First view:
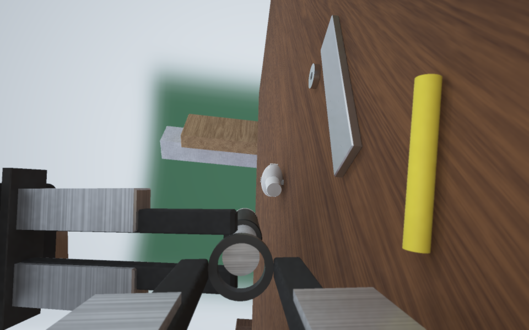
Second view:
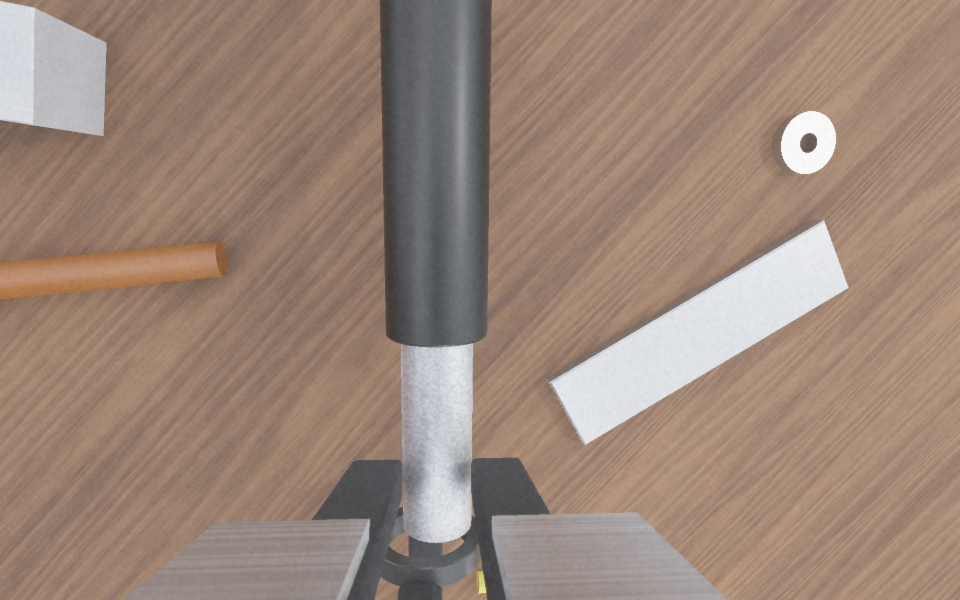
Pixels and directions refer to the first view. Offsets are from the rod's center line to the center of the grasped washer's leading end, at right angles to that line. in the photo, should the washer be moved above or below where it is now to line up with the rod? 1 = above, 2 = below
1
